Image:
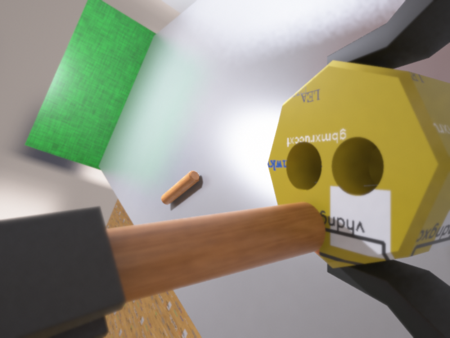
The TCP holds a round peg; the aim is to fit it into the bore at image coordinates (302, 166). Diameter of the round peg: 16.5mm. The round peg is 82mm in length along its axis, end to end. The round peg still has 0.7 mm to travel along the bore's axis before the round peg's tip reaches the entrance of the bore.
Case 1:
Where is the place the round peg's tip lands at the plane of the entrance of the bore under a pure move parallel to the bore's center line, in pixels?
(311, 225)

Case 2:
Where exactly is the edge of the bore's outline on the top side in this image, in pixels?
(300, 142)

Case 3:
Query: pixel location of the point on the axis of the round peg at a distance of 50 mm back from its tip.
(167, 254)

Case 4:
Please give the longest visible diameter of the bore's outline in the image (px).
49 px

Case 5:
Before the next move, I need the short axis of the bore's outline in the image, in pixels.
35 px

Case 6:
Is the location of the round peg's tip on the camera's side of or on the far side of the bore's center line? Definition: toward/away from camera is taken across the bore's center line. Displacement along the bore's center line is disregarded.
camera's side

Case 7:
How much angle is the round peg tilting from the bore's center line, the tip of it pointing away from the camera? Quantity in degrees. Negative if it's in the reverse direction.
1

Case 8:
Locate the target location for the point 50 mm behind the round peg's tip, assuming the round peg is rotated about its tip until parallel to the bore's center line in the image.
(165, 246)

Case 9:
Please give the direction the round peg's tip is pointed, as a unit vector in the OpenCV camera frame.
[0.85, -0.03, 0.53]

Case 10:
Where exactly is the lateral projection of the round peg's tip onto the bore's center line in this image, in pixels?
(301, 166)

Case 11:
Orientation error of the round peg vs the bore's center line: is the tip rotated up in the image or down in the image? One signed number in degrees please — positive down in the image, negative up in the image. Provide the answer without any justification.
-2

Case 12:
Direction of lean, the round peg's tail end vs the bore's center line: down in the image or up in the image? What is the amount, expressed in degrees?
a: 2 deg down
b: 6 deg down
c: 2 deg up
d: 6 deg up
a

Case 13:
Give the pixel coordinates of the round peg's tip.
(309, 226)
